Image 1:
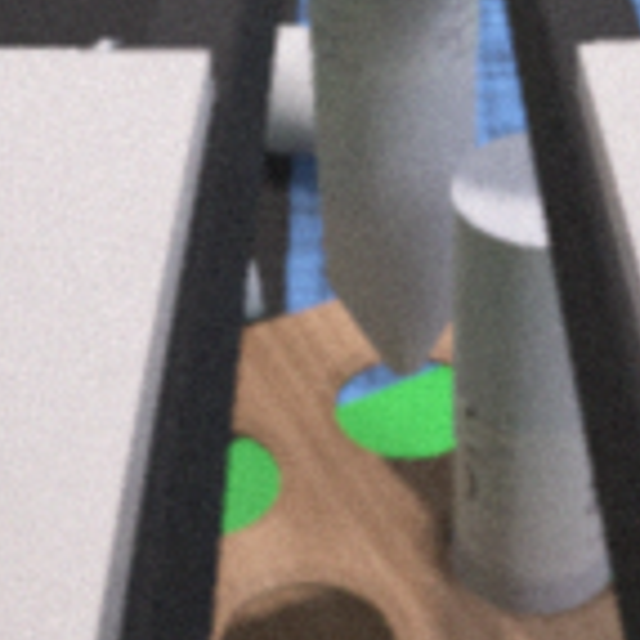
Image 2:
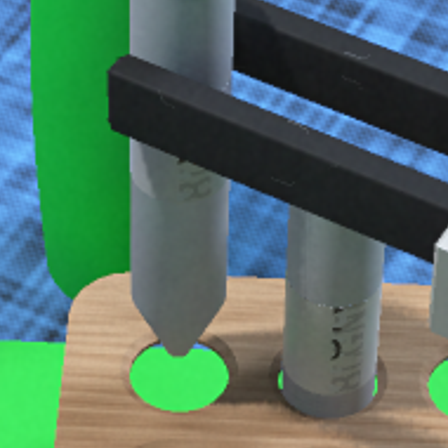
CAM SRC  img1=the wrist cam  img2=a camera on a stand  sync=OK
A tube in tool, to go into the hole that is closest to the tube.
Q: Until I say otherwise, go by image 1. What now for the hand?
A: It's lined up and straight, so slide it straight in.
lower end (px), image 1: (404, 364)
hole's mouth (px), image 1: (409, 398)
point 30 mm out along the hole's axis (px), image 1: (403, 226)
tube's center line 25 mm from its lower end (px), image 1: (399, 217)
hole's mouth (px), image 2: (179, 369)
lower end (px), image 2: (178, 348)
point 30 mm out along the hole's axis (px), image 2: (179, 265)
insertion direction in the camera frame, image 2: [0.01, 0.75, 0.66]
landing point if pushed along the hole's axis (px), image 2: (178, 371)
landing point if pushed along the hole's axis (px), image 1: (406, 398)
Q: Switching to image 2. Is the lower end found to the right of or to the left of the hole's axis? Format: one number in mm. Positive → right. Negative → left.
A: -0.2
